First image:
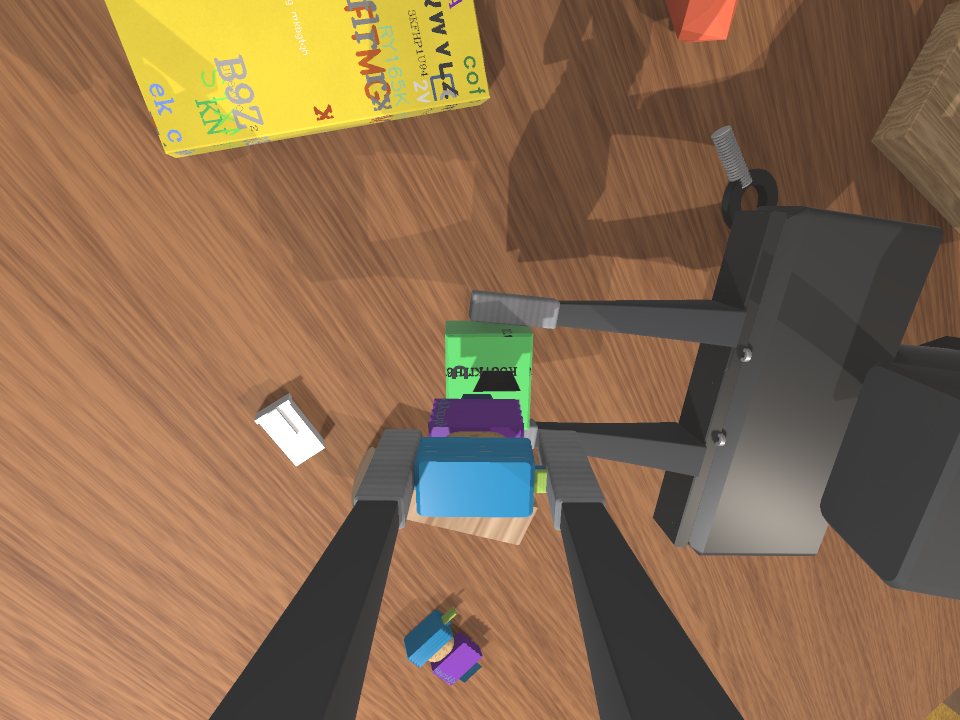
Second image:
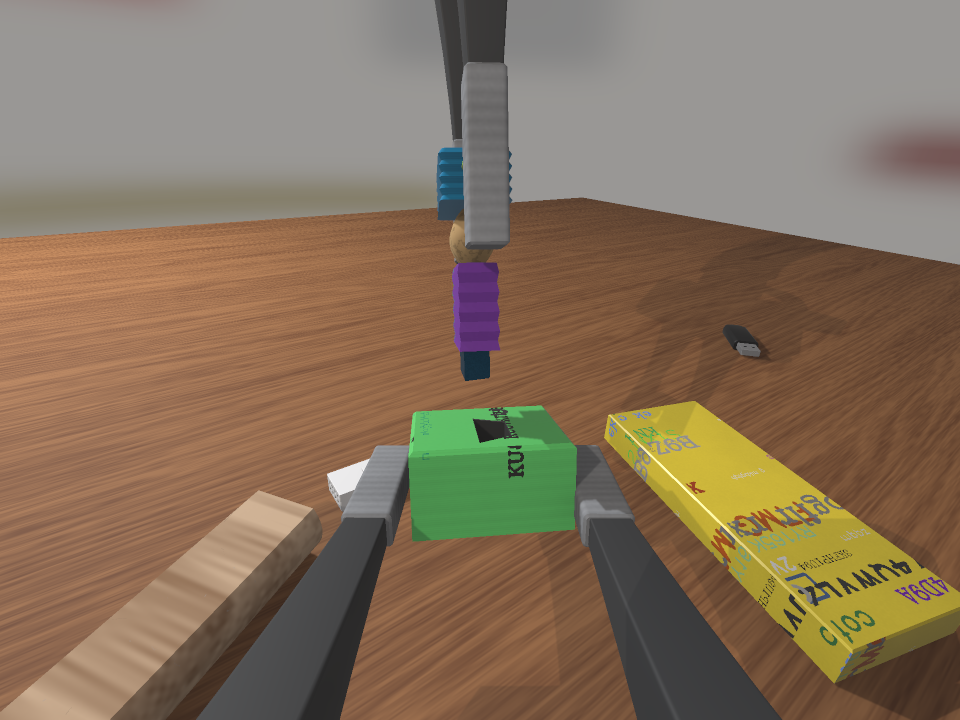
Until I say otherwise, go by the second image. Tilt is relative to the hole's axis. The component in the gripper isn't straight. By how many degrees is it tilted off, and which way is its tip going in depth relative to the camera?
4°, tip toward the camera
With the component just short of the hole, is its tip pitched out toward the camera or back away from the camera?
Out toward the camera
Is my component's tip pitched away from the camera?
No.
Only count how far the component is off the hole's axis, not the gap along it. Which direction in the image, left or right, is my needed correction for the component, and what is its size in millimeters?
Right, 3.7 mm
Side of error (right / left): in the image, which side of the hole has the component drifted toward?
Left
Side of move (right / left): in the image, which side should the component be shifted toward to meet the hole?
Right
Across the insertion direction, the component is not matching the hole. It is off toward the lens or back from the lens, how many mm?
Back from the lens, 6.9 mm.
